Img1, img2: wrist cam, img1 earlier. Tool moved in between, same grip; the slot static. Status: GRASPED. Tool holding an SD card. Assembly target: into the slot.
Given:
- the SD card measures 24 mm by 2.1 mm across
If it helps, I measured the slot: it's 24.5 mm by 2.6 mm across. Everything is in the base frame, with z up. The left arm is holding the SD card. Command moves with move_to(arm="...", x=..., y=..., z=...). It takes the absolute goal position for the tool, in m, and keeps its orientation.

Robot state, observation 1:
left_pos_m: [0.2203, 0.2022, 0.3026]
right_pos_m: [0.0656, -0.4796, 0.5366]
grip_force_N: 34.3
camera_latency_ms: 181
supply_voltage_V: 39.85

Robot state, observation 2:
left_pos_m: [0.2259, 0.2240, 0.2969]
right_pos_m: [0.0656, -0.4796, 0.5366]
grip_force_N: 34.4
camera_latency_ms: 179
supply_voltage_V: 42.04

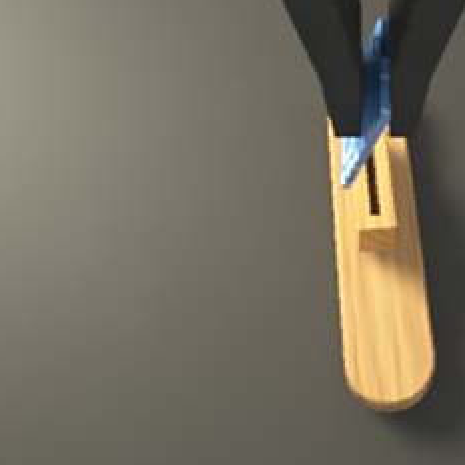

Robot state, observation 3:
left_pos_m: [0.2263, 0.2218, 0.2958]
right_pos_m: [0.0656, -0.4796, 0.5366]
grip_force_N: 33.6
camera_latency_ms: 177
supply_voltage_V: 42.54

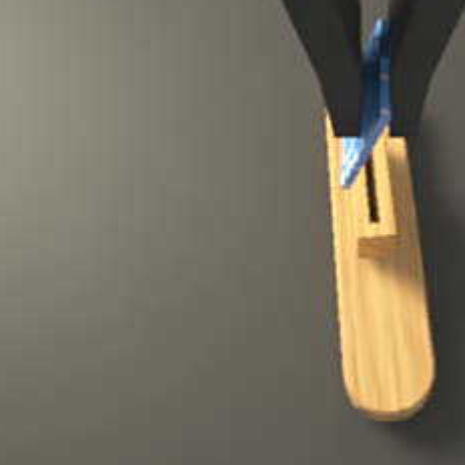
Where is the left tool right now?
[0.2263, 0.2218, 0.2958]
